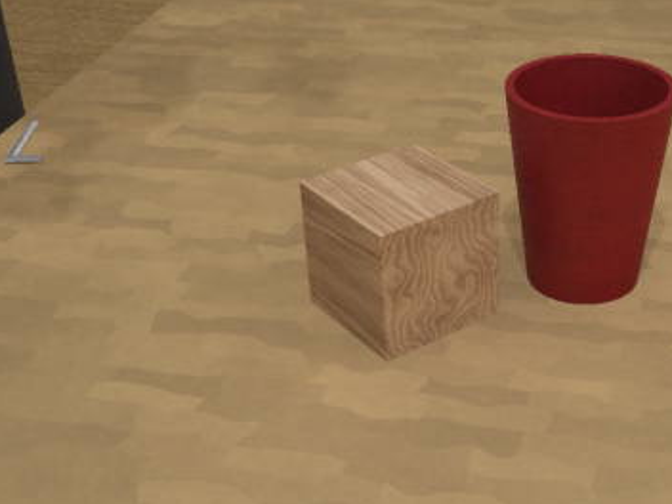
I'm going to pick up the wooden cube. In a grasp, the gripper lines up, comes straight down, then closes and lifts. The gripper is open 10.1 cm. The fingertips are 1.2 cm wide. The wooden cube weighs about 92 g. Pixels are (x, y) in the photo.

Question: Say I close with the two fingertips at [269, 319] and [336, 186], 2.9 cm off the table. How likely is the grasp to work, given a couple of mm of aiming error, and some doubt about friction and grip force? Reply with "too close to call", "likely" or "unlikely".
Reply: unlikely
